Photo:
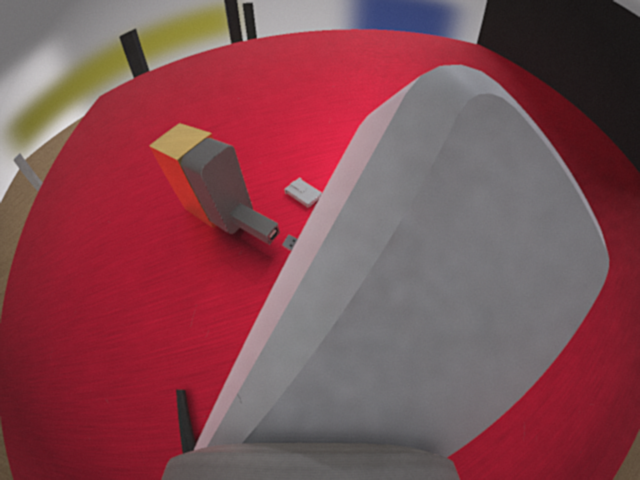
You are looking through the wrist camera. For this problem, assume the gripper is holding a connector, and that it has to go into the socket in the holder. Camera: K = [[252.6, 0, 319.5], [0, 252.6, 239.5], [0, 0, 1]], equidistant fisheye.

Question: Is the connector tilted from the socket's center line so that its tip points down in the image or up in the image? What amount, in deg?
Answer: 2° down
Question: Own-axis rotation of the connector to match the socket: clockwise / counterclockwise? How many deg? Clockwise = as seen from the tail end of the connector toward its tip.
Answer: Hard to tell from this view: somewhere between 38° clockwise and 0°. A closer look or another angle would help.
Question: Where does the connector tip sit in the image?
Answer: (286, 241)
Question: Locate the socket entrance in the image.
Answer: (273, 234)
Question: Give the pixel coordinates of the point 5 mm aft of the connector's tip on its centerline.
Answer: (293, 244)
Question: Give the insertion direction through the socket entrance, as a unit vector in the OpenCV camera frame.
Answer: [-0.85, -0.44, 0.30]
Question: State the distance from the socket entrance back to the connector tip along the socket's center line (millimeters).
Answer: 11.7
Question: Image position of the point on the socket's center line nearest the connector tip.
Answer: (287, 242)
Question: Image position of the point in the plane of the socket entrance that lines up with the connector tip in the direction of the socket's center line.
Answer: (272, 233)
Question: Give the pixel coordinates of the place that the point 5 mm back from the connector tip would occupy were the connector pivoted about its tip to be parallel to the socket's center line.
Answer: (293, 245)
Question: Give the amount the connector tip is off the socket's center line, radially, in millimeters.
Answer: 1.6
